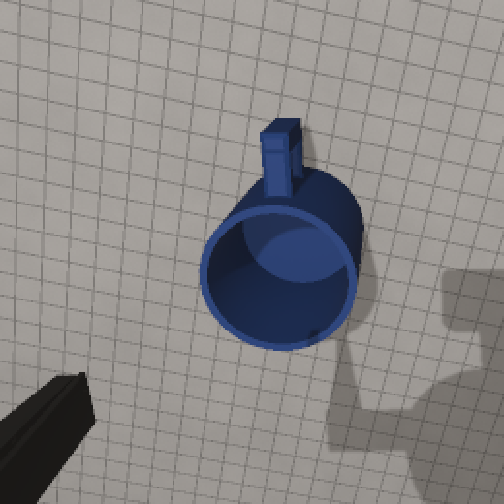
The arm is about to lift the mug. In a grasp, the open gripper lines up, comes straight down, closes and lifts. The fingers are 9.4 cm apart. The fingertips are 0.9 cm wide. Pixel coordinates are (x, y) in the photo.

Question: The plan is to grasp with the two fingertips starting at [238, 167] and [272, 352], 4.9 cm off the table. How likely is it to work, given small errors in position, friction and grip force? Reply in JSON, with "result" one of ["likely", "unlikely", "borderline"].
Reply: {"result": "likely"}
